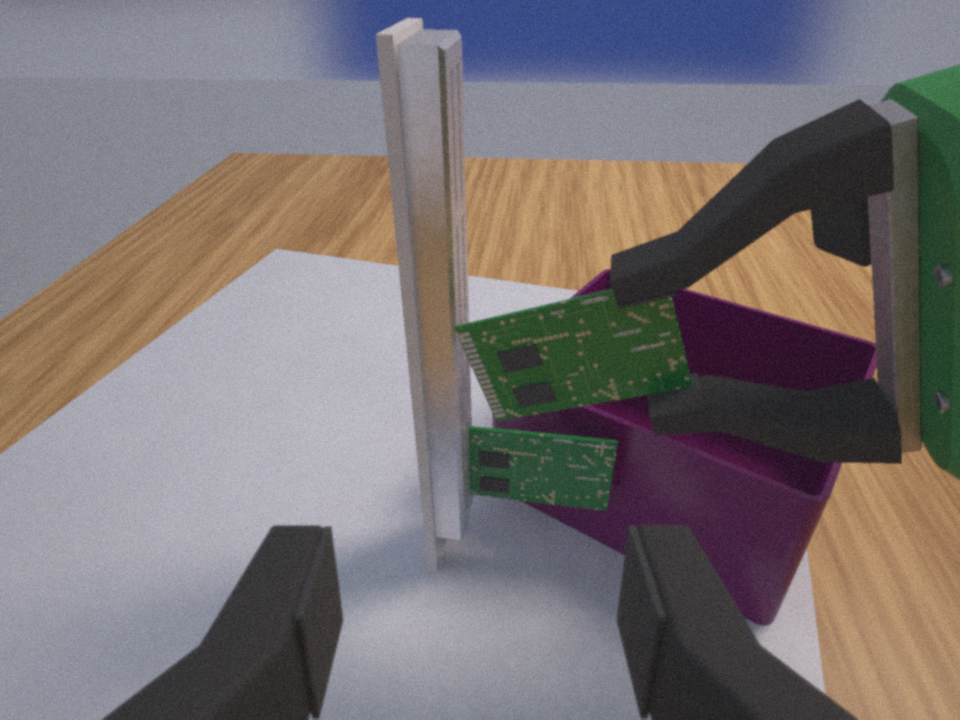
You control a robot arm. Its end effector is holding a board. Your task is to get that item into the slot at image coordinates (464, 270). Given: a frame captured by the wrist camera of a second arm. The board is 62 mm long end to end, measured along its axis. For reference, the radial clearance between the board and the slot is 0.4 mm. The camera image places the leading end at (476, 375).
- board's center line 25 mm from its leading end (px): (552, 359)
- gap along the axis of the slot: 7.6 mm
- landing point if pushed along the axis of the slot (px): (452, 373)
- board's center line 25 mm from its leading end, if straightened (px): (555, 382)

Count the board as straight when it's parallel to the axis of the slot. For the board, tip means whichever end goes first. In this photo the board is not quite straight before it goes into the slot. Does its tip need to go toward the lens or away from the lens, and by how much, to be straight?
Toward the lens, 12°

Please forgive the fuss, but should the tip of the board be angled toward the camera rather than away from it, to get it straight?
Yes

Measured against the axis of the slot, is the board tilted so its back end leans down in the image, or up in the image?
up

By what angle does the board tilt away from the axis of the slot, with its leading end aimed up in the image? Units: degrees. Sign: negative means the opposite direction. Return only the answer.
-17

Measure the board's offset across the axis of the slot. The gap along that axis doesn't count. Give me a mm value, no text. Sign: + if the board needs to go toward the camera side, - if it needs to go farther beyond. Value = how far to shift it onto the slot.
-7.5

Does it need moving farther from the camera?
Yes.
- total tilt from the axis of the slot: 20°
